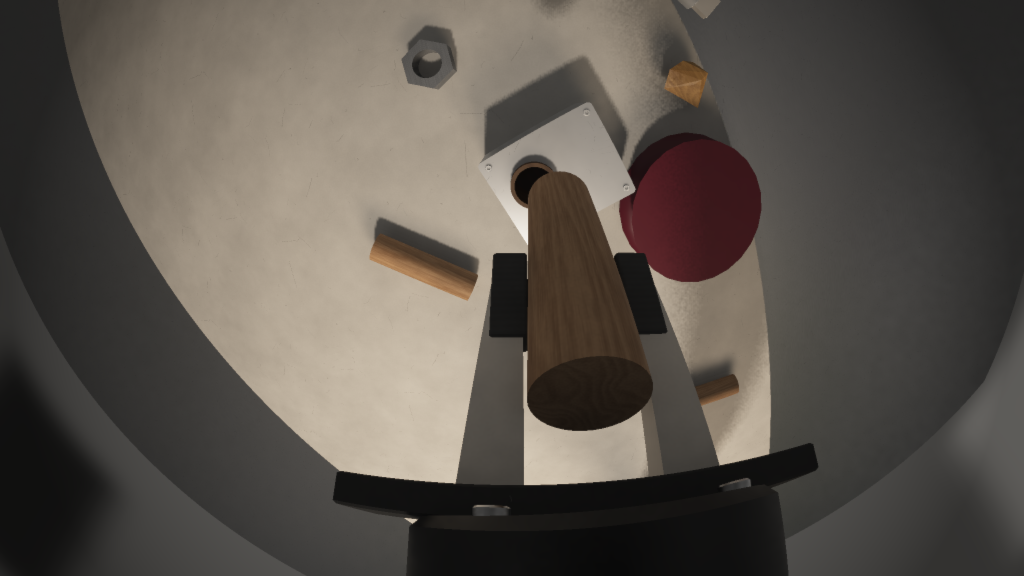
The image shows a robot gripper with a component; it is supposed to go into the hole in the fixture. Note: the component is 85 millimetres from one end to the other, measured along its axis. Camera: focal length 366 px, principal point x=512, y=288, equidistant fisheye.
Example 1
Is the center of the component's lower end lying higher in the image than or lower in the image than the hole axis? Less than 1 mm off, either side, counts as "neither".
Higher
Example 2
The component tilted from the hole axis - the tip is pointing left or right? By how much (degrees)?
Right, 1°
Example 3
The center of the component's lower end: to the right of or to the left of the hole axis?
Right
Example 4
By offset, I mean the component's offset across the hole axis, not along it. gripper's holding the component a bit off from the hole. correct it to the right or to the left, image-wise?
to the left
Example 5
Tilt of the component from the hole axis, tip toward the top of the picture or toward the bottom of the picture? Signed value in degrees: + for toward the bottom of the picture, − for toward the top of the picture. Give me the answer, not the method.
-9
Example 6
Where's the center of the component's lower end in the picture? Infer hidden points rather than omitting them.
x=559, y=200
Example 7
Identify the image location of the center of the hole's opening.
x=534, y=186
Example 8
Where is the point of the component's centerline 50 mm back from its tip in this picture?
x=573, y=281
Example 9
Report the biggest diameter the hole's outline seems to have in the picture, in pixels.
40 px
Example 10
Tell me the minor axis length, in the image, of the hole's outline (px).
38 px
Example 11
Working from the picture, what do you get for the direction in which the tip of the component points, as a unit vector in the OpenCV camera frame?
[0.04, -0.60, 0.80]
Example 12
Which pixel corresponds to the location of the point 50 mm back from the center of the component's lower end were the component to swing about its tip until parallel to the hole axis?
x=581, y=253
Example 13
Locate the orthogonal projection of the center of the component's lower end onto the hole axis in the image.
x=544, y=237
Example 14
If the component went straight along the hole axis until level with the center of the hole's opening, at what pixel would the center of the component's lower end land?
x=543, y=163
